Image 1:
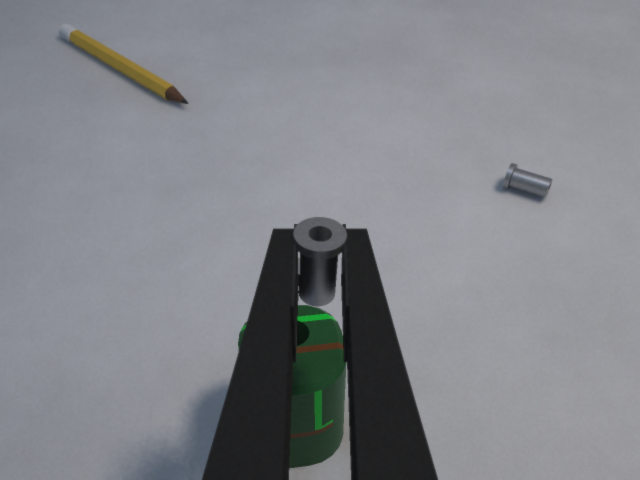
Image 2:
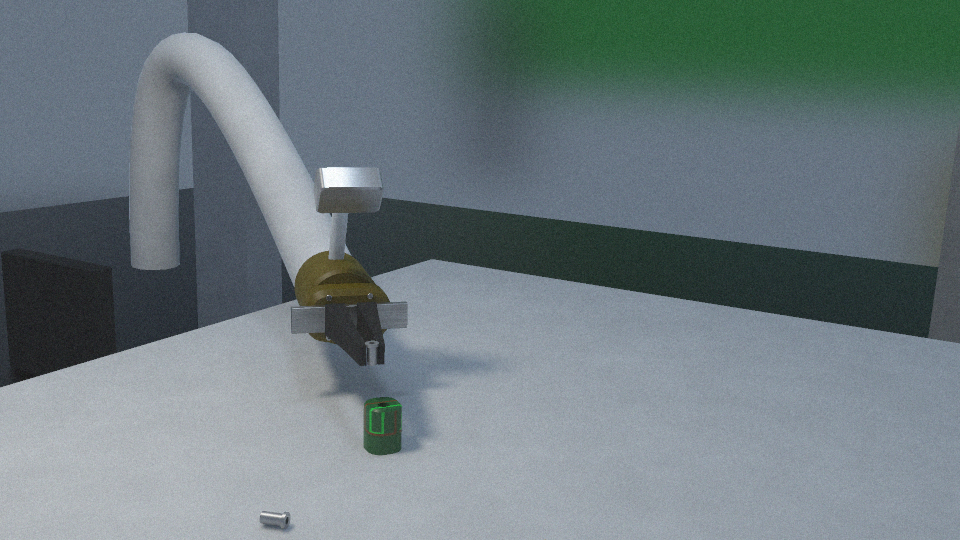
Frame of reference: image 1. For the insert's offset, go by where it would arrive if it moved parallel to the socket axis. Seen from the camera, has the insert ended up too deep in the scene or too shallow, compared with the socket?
Too shallow
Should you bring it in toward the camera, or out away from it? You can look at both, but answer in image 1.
Out away from it
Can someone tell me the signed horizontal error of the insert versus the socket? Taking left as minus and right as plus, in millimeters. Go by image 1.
+5.8 mm
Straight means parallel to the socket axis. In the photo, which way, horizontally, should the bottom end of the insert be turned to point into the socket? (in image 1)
Right
